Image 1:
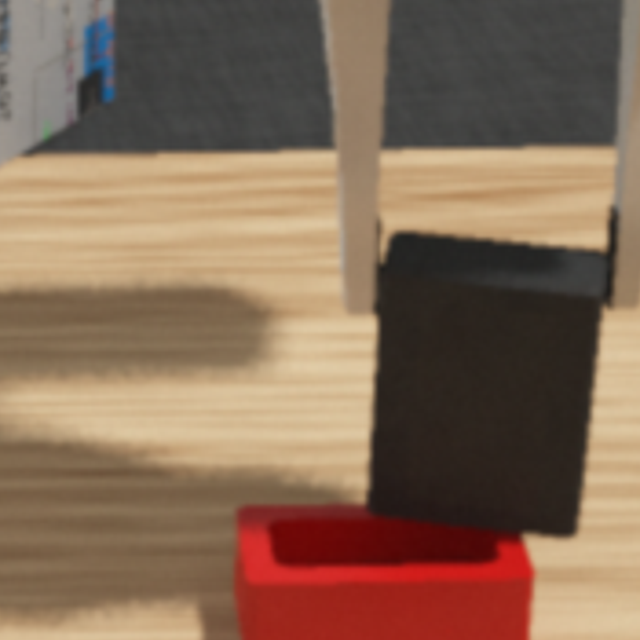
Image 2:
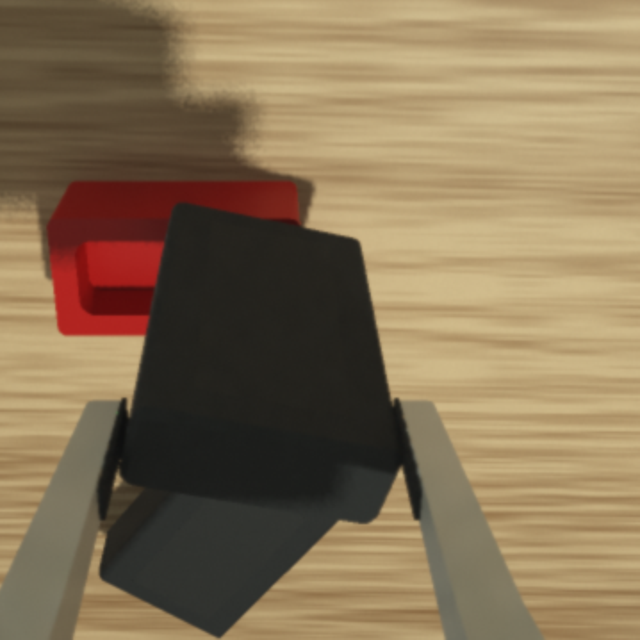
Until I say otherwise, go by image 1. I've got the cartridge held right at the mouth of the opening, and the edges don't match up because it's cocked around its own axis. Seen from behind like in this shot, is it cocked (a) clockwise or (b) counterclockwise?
a

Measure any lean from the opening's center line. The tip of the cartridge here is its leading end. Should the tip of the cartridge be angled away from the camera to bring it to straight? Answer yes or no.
no

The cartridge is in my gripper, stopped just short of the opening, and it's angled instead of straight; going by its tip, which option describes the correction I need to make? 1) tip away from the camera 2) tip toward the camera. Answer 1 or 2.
2

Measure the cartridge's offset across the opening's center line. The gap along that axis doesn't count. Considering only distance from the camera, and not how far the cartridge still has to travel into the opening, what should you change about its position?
Move it closer to the camera

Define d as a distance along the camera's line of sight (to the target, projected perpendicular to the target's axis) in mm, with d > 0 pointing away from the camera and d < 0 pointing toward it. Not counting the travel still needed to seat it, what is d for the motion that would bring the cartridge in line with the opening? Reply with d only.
-10

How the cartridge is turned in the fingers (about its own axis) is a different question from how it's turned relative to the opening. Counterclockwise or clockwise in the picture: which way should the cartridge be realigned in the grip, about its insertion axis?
counterclockwise

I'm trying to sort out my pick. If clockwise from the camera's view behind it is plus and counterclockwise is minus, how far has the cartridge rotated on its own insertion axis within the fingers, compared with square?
14°

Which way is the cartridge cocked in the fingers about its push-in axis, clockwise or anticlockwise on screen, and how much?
clockwise, 14°

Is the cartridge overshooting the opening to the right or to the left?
right

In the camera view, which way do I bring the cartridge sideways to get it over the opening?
To the left

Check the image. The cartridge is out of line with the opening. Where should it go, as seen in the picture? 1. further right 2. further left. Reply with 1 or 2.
2
